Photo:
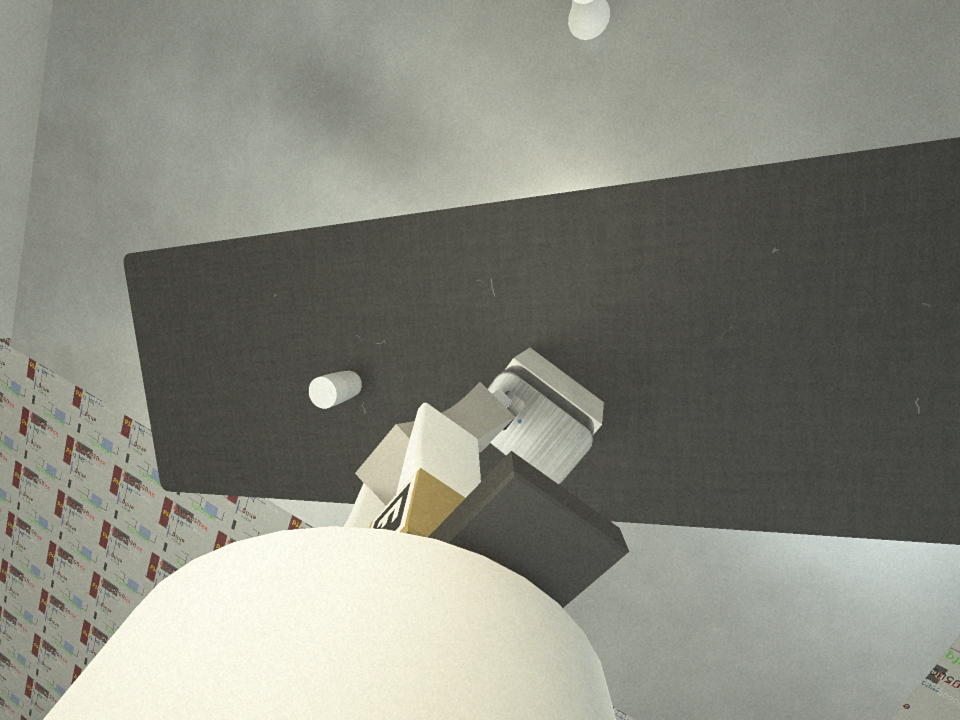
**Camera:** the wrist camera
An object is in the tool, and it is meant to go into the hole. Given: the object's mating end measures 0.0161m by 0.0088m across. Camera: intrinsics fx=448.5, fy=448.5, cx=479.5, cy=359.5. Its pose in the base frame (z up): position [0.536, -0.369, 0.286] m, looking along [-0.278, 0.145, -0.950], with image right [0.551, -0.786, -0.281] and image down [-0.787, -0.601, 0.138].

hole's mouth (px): (506, 410)
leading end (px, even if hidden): (496, 406)
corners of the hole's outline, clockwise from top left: (507, 389), (526, 403), (504, 431), (486, 417)
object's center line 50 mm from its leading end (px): (452, 437)
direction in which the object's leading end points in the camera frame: [0.36, -0.14, 0.92]
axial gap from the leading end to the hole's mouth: 5.3 mm
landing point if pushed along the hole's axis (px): (498, 403)
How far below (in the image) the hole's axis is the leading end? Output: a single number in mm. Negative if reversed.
-3.4
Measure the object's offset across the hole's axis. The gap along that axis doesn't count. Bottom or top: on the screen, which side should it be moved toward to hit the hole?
bottom
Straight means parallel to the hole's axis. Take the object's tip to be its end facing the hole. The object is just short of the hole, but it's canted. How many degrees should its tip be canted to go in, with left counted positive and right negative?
+4.9°
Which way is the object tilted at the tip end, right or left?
Right
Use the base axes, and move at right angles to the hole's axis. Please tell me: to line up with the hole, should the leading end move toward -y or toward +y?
-y
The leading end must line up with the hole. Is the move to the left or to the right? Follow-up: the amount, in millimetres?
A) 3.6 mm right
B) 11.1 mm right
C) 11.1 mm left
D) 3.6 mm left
A
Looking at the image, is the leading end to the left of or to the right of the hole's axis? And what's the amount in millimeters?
left, 3.6 mm
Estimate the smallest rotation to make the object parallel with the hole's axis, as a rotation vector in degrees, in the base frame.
[4, 3, 0]
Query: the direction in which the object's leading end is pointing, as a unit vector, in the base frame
[0.05, -0.07, -1.00]
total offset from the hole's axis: 5.0 mm
